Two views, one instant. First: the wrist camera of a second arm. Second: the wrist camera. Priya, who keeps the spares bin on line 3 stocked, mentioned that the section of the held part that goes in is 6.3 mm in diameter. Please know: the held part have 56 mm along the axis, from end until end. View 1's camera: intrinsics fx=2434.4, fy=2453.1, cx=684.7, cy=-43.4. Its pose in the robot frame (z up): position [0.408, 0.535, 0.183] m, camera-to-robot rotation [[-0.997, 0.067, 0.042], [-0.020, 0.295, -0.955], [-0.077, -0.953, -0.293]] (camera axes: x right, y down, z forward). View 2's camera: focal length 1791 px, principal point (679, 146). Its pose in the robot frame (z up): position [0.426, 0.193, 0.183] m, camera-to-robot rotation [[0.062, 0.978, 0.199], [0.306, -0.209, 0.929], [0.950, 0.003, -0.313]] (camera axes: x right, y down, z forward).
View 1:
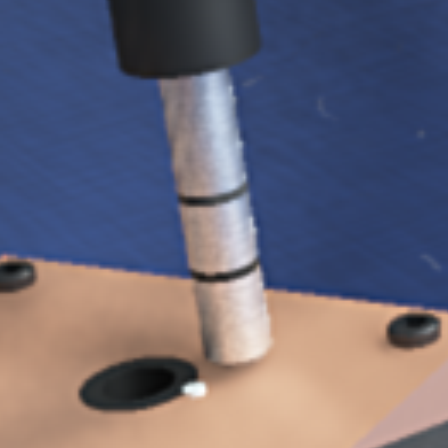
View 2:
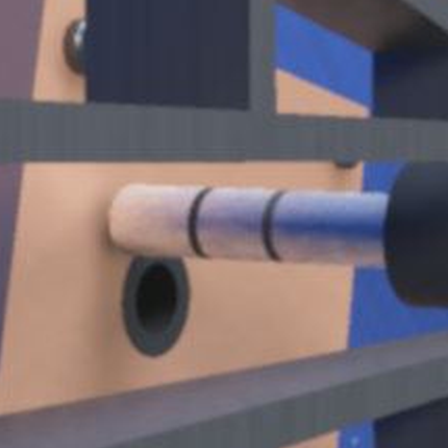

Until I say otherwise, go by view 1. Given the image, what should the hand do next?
Shift the held part 9.4 mm left and 1.4 mm to the near side. Then push it straight in.
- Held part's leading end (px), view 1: (239, 357)
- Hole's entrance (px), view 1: (139, 383)
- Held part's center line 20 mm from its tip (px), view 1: (207, 158)
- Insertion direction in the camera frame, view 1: [0.08, 0.95, 0.29]
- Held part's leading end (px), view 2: (122, 219)
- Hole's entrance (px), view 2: (156, 298)
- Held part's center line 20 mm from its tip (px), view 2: (315, 228)
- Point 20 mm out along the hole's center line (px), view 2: (345, 305)
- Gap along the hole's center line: 0.2 mm
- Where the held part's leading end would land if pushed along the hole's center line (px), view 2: (120, 219)
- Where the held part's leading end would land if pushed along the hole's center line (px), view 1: (239, 359)
